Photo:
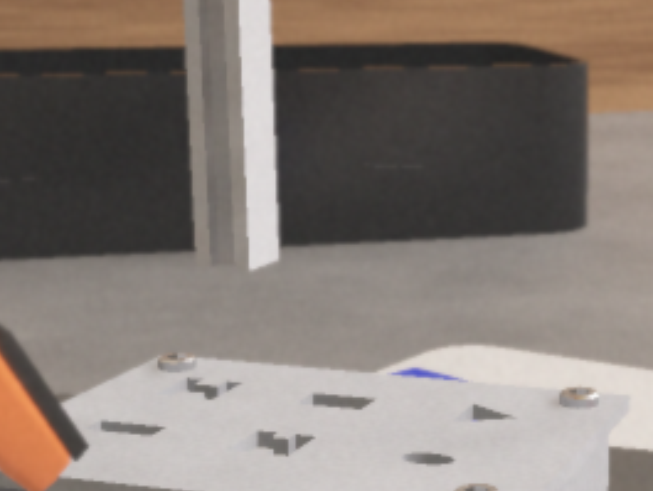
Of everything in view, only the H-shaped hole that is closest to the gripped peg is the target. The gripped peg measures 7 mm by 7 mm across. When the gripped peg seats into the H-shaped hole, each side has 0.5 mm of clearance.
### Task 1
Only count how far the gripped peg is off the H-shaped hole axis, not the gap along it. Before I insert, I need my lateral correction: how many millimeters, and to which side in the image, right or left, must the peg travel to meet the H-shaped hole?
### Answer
3.2 mm, right
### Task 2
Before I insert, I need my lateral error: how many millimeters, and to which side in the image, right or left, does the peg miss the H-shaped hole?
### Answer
3.2 mm, left
